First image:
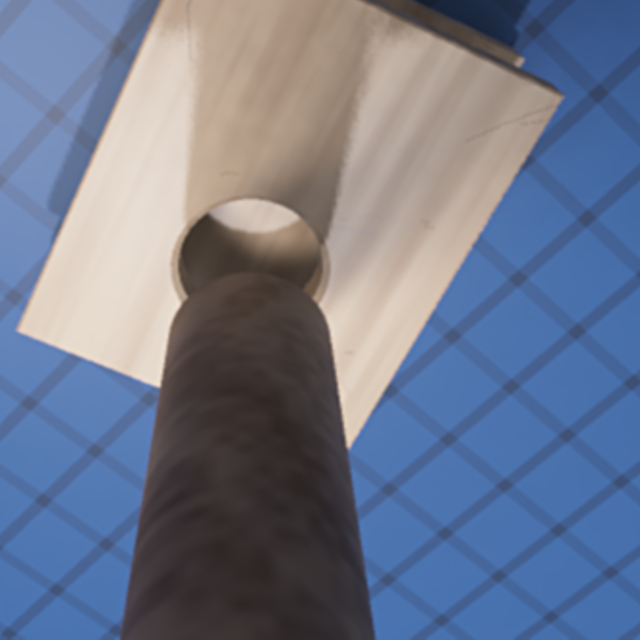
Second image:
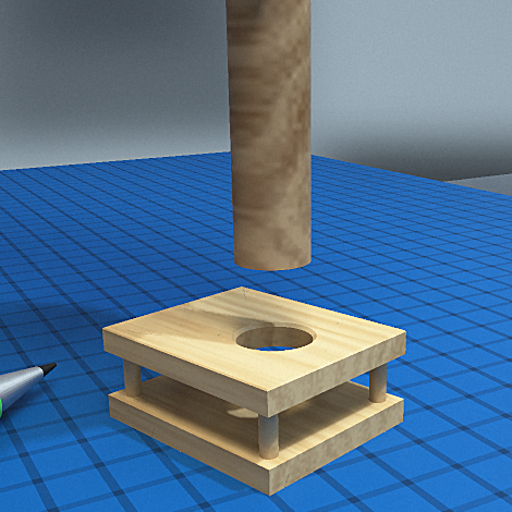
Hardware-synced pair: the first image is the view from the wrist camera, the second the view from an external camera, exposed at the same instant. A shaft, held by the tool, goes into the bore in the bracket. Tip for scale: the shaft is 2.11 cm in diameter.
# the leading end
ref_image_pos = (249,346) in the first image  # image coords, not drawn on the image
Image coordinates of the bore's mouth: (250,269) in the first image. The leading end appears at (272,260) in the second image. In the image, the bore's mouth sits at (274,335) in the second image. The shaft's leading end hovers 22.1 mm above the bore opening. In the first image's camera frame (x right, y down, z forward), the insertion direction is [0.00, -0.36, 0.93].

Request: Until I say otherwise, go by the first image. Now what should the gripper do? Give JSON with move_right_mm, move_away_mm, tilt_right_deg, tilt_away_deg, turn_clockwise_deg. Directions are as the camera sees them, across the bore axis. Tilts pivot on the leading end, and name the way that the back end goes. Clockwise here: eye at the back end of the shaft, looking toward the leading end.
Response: {"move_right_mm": 0.1, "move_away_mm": 0.0, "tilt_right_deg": 0, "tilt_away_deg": 0, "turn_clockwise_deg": 0}
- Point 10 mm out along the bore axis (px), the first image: (250,301)
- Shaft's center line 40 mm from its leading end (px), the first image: (248,578)
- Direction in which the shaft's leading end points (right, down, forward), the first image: [0.00, -0.36, 0.93]
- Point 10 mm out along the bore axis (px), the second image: (273,302)
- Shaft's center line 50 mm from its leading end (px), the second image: (269,69)
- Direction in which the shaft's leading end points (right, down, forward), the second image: [0.01, 0.95, 0.32]
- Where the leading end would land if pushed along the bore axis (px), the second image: (274,336)
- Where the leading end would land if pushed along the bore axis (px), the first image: (249,269)
